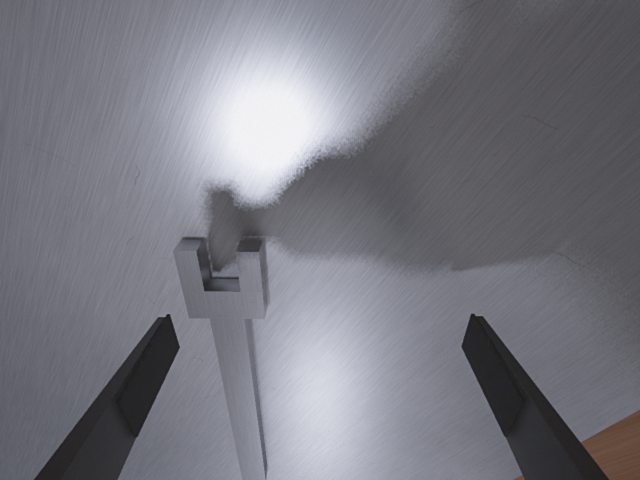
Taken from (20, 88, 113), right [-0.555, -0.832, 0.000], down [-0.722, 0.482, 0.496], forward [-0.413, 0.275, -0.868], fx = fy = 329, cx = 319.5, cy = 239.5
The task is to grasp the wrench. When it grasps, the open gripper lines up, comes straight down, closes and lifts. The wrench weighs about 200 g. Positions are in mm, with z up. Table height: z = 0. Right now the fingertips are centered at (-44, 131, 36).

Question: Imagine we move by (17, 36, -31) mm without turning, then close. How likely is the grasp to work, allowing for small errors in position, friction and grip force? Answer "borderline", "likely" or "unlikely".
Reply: likely

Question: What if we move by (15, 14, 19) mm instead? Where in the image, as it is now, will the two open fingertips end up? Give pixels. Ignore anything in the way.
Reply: (70, 370) and (422, 370)

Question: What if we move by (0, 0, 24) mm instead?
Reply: (140, 399) and (501, 398)

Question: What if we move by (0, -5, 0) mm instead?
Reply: (187, 324) and (481, 323)
